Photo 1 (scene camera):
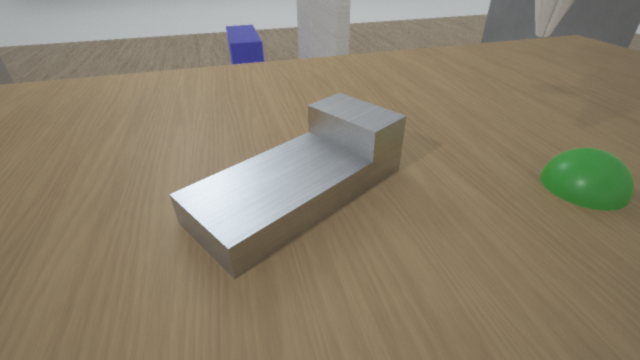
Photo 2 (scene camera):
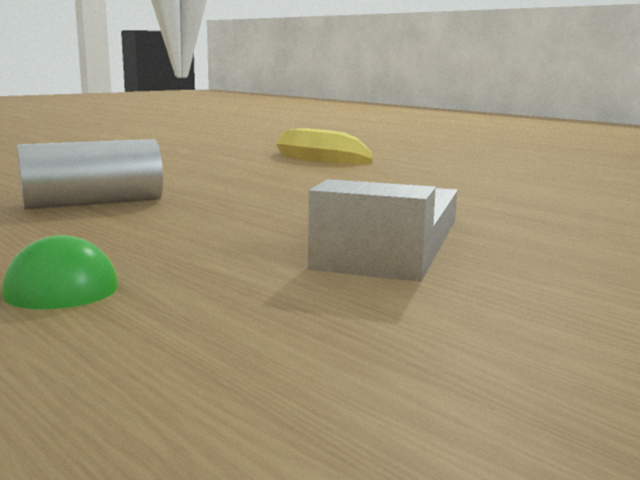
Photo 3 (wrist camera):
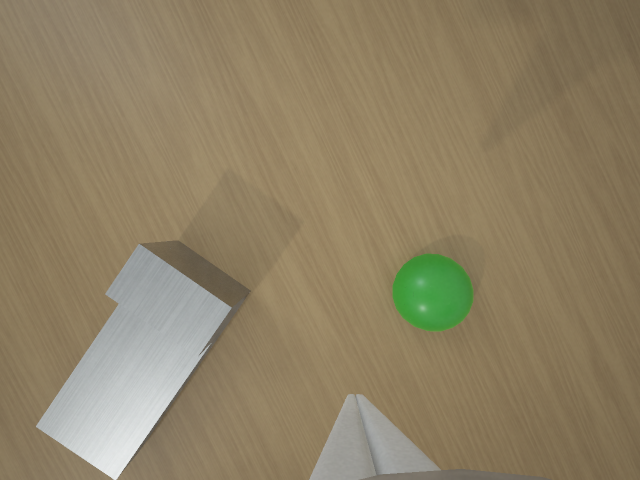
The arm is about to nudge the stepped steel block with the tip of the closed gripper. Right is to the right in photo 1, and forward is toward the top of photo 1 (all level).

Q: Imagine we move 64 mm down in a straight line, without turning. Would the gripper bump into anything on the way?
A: No.
